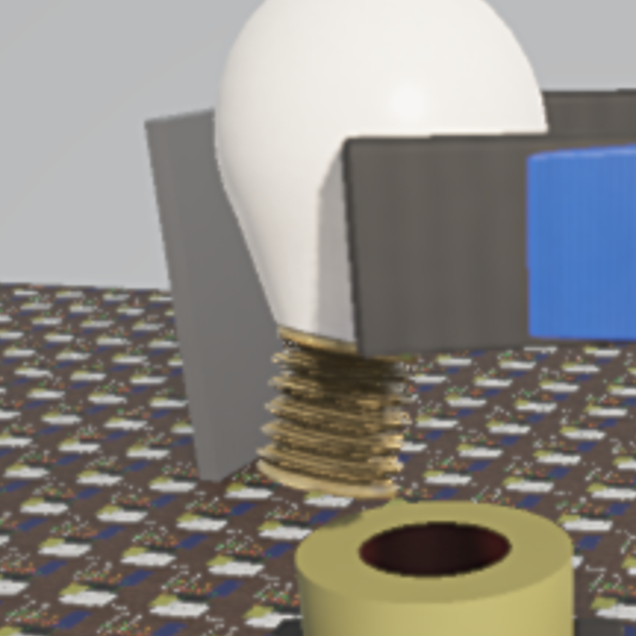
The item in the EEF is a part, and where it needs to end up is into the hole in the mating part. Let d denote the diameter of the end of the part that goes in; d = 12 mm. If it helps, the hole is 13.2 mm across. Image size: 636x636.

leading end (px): [327, 483]
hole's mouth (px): [435, 548]
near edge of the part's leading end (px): [328, 495]
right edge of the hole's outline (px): [511, 544]
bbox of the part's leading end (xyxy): [256, 466, 396, 500]
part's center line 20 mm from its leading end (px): [367, 234]
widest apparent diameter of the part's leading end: 142 px
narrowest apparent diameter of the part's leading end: 22 px
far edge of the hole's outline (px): [430, 521]
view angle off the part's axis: 81 degrees
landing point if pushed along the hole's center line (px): [333, 555]
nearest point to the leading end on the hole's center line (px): [431, 476]
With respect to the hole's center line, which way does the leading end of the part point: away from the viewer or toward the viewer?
toward
